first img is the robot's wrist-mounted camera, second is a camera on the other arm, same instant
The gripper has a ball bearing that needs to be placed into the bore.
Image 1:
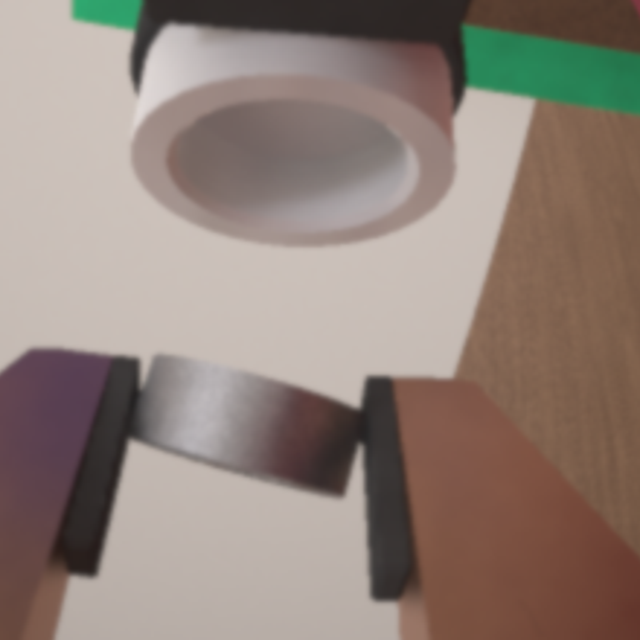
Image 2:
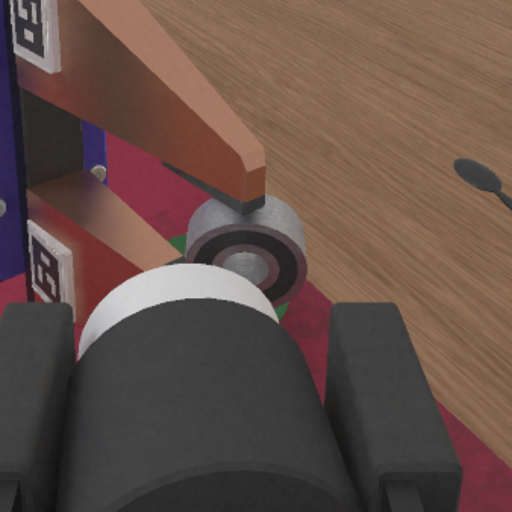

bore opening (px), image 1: (292, 173)
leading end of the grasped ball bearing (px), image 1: (259, 389)
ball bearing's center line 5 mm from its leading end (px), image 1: (242, 445)
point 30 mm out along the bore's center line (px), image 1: (263, 552)
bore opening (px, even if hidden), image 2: (181, 351)
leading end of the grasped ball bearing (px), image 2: (245, 269)
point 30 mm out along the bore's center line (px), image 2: (162, 226)
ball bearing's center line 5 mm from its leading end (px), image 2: (245, 245)
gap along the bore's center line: 15 mm
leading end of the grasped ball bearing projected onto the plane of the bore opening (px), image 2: (266, 336)
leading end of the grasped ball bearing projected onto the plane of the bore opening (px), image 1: (271, 235)

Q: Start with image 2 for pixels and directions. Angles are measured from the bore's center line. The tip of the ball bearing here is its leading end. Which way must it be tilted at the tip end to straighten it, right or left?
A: right

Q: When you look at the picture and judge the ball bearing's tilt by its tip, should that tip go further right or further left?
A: The tip should go further right.

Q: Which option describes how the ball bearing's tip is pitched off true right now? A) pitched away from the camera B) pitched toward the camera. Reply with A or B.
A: A

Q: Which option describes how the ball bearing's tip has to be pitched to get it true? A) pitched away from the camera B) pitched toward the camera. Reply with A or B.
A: B

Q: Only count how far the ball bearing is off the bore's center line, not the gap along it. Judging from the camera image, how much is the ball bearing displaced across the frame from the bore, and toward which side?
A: 11 mm toward the right

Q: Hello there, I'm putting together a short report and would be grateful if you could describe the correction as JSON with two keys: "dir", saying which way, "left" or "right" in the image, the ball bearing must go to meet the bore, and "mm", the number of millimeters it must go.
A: {"dir": "left", "mm": 11}

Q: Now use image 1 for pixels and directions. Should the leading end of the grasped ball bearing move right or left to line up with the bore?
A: right

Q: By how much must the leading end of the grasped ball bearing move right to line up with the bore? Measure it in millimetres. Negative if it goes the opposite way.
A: 1

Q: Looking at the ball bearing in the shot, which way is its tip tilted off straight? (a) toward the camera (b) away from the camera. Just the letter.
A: a

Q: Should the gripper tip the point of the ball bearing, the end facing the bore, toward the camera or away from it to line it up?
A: Away from it
